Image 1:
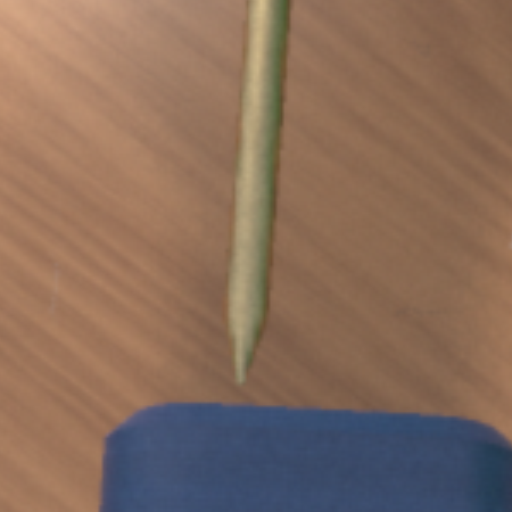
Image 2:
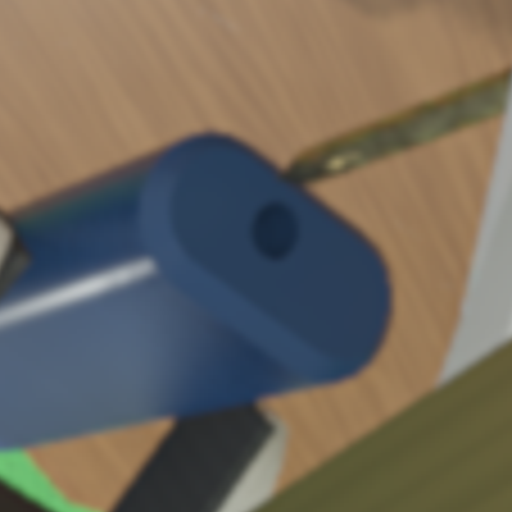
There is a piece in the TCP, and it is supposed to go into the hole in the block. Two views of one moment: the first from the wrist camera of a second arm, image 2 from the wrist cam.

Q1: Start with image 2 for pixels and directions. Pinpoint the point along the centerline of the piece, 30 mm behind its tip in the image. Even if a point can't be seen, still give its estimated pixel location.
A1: [477, 102]
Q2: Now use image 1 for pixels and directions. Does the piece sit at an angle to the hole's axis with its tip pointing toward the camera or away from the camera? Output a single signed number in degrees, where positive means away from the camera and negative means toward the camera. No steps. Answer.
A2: -2
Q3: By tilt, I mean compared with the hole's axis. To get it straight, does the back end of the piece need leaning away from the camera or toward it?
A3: Toward the camera
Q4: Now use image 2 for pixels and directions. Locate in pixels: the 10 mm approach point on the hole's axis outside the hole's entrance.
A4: [333, 211]
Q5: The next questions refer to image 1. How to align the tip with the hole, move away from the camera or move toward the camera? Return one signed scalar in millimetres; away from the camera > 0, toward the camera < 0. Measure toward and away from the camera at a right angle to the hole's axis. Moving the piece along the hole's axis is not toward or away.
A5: -2.5
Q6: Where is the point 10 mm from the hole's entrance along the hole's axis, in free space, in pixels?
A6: [297, 298]
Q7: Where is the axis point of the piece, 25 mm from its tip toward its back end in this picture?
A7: [264, 64]
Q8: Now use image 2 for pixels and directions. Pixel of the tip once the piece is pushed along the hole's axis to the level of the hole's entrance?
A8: [256, 186]
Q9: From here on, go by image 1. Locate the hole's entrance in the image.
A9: [289, 431]
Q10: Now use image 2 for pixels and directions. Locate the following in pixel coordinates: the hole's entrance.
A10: [275, 230]
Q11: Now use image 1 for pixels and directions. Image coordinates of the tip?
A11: [240, 384]
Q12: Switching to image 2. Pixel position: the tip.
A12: [278, 178]
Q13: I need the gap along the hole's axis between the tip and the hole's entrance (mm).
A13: 4.0 mm
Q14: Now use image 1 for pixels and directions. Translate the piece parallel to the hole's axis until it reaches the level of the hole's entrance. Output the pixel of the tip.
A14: [237, 436]
